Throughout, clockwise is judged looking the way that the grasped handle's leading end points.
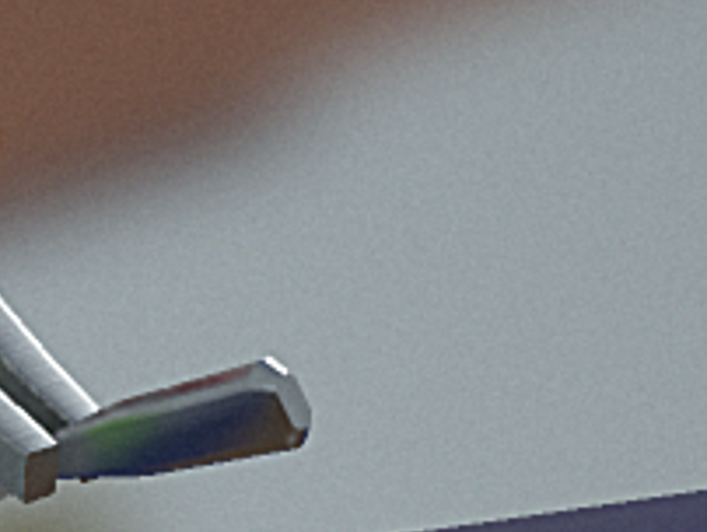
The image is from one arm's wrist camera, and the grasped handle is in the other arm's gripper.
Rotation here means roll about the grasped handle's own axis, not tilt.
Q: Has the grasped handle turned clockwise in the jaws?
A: yes

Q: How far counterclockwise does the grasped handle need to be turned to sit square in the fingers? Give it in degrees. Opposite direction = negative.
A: 12
